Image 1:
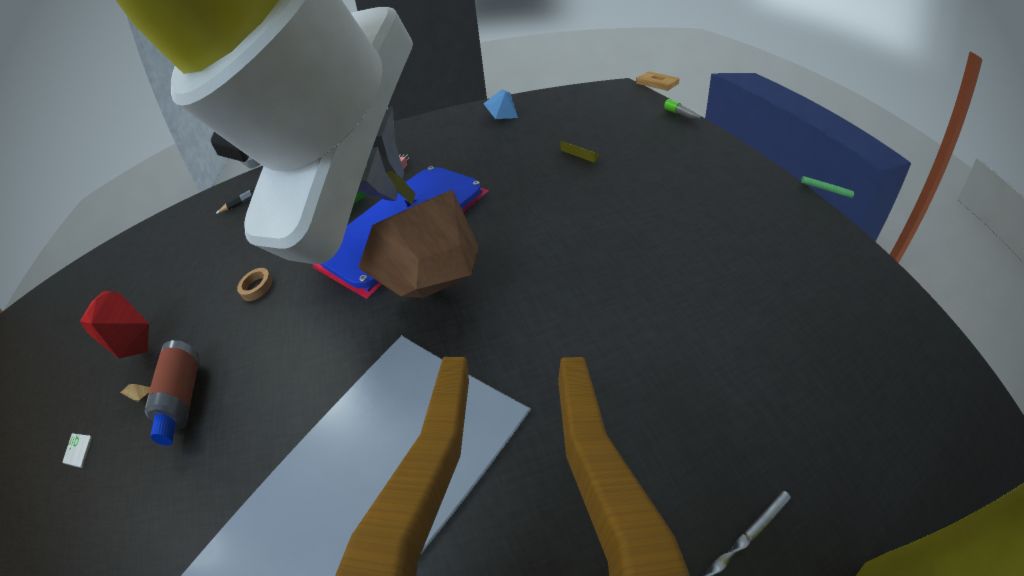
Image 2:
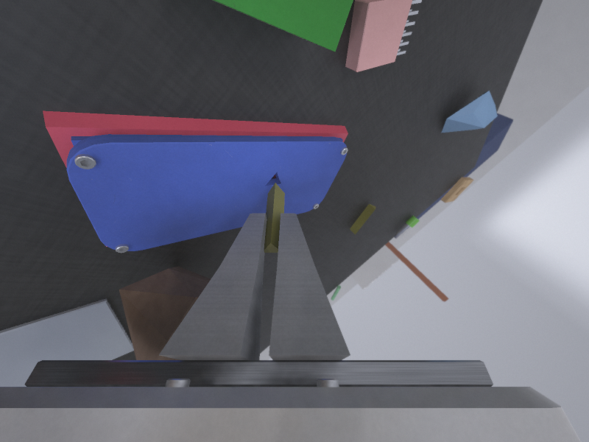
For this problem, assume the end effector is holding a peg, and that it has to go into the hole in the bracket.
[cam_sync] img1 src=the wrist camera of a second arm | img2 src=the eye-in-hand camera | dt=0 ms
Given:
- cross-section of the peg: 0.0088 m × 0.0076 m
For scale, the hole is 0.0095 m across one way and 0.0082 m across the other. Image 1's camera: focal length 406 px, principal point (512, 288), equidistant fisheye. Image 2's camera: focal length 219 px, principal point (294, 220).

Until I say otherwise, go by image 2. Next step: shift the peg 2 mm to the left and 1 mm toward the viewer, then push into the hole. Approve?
No. That move goes the wrong way. Swing the peg's back end 26.8 degrees to the right and 14.8 degrees away from the viewer, pivoting on its tip. Roll it 19.2 degrees clockwise, as seen from its back end. Move the peg 2 mm to the right and 1 mm toward the viewer. Then slide it straight in.
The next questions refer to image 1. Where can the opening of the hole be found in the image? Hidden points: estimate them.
(409, 202)
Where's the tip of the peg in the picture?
(410, 199)
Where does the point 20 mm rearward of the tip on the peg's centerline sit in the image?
(398, 186)
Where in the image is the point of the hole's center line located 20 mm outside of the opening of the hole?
(404, 178)
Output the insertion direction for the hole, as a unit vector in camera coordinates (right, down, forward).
[0.02, 0.67, 0.74]
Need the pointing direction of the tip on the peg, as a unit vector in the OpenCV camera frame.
[0.19, 0.22, 0.96]
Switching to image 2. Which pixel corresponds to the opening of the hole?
(274, 181)
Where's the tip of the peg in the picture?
(276, 189)
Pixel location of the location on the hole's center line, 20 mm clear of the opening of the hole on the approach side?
(293, 208)
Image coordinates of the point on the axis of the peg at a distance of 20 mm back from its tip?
(273, 221)
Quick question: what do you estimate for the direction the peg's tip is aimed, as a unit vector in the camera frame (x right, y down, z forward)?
[0.00, -0.80, 0.60]
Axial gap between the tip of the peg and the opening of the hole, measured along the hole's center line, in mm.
4 mm
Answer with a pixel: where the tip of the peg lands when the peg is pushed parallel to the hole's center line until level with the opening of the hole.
(272, 184)
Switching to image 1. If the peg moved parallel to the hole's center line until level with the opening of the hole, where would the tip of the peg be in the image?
(411, 203)
